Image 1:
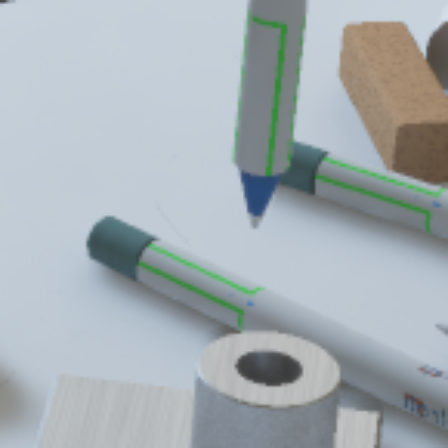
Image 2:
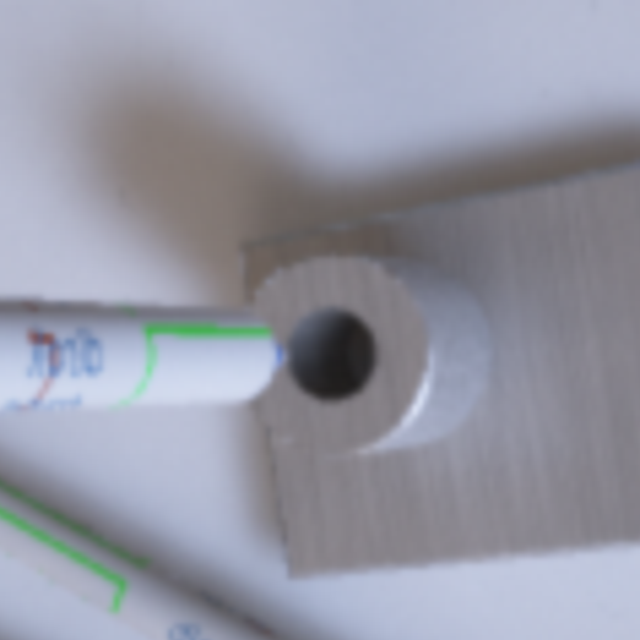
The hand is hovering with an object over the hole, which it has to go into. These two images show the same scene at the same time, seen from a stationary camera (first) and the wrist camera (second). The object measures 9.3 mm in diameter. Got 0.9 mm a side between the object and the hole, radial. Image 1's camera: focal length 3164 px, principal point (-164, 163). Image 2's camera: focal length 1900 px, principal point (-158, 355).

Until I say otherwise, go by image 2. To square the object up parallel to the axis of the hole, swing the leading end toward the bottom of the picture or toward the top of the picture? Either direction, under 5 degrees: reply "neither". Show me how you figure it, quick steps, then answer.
Leading end at (282, 354)
50 mm back along its center line: (46, 354)
If it were straight, that would be at (54, 362)
The difference has a component of 7.9 px toward the top of the picture
At about 11.83 px/mm, that's 7.9 / 11.83 = 0.7 mm
Its tail end leans asin(0.7 / 50) = 1° that way, so its leading end points toward the bottom of the picture
So: neither

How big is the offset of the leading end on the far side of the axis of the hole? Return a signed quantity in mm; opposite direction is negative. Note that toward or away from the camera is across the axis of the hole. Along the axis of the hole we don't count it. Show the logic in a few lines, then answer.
Image 2: leading end at (282, 354), hole at (331, 354)
Image 1: leading end at (254, 227), hole at (269, 367)
Let g be the gap along the axis, d the offset away from image 2's camera, and s the offset downward in image 2
s ≈ -0.1 mm
In image 2 it looks 5.1 mm out along the axis: 0.35 g + 0.93 d = 5.1
In image 1 it looks 22.6 mm out along the axis: 0.85 g - 0.09 d + 0.52 s = 22.6
Solving: g = 26.2 mm, d = -4.4 mm
So: -4.4

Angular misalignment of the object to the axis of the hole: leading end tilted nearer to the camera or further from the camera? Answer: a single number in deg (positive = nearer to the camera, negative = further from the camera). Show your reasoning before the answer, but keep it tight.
If it were straight, the object would be seen about 22° from end-on
It's seen about 23° from end-on
Its tail end leans 23 - 22 = 1° further from the camera, so its leading end points nearer to the camera
So: 1
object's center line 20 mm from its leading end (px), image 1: (265, 120)
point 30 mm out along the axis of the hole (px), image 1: (283, 211)
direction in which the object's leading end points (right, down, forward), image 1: [-0.02, 0.87, 0.49]
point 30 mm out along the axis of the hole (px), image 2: (227, 358)
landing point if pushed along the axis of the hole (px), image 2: (367, 352)
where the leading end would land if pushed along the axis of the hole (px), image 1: (242, 363)
